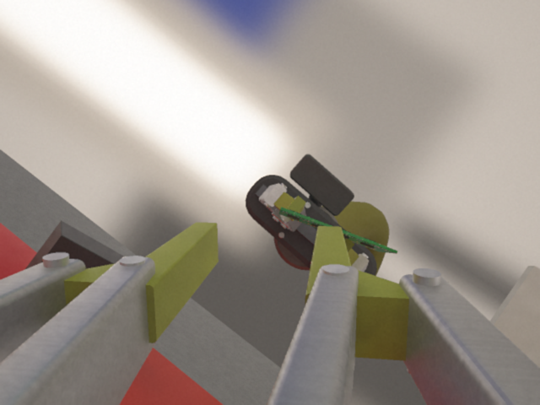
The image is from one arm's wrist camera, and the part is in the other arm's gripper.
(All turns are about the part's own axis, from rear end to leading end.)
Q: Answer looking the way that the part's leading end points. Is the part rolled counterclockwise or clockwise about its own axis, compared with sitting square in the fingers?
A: clockwise

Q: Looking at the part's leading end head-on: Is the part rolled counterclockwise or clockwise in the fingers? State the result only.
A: counterclockwise

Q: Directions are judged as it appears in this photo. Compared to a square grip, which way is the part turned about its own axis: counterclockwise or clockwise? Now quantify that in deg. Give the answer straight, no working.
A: counterclockwise, 20 degrees

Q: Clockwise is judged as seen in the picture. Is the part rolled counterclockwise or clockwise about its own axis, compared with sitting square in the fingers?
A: counterclockwise
